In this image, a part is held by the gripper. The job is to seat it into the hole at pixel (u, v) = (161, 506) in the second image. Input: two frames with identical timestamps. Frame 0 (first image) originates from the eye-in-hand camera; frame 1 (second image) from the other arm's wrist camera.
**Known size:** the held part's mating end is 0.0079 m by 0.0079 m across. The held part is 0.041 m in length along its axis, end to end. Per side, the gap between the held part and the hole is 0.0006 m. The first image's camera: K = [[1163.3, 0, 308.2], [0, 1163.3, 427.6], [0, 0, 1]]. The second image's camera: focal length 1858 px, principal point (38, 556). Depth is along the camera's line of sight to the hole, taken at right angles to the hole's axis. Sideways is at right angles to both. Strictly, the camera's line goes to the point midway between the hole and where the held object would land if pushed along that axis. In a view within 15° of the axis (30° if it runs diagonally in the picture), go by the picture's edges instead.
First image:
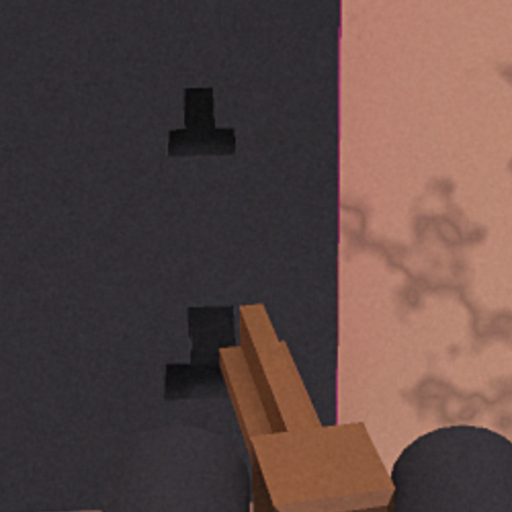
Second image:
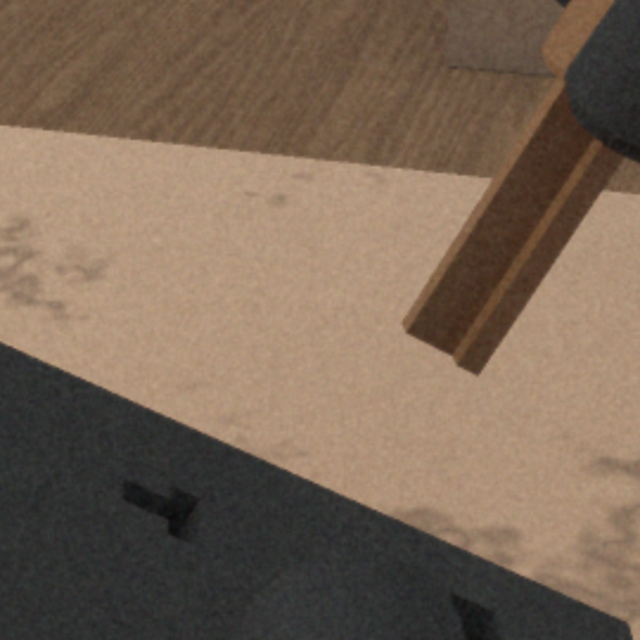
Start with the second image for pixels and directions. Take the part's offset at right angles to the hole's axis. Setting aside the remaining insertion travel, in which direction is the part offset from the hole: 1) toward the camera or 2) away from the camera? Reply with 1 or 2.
2
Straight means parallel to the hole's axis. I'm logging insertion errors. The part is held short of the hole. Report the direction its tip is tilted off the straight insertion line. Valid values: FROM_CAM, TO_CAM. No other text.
TO_CAM
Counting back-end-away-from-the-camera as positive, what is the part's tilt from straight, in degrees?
9 degrees
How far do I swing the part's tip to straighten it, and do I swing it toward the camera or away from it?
9°, away from the camera
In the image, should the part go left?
Yes
